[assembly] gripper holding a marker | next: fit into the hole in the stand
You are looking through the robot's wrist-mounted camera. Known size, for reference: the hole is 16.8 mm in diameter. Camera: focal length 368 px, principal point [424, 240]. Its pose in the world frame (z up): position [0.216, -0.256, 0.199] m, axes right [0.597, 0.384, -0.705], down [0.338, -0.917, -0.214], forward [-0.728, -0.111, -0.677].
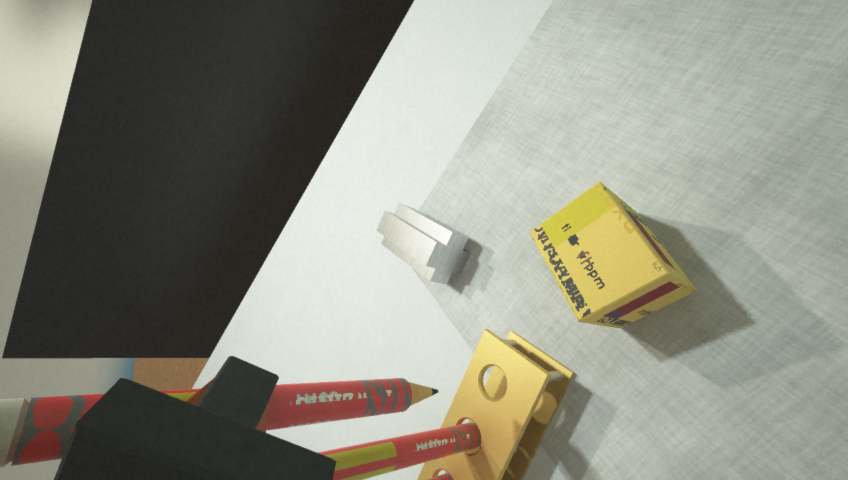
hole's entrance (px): [492, 382]
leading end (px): [437, 391]
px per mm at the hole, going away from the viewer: 1.6
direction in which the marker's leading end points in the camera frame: [0.70, 0.21, 0.68]
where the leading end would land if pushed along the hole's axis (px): [494, 385]
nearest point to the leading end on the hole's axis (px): [435, 387]
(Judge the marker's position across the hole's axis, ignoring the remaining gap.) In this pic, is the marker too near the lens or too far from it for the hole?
Too near
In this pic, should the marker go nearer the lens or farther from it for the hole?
Farther
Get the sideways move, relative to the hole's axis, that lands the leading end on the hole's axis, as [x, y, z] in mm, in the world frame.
[-1.8, 0.6, 0.0]
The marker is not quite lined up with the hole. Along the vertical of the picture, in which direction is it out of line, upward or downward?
Downward
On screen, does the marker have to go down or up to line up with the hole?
Up
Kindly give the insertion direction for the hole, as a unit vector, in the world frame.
[0.00, 0.00, -1.00]
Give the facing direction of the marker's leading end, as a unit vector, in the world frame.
[0.00, 0.00, -1.00]
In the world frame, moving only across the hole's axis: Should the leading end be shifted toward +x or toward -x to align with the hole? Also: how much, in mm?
-x, 2 mm
